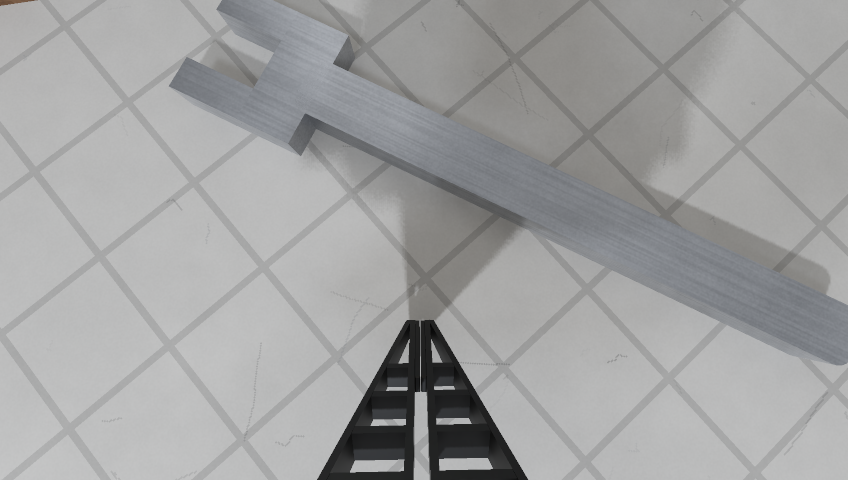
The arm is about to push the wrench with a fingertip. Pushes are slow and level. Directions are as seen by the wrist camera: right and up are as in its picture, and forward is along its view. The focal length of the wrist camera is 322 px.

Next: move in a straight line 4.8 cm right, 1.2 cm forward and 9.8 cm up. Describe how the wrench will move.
It slides, and turns counterclockwise by about 30° (seen from above).
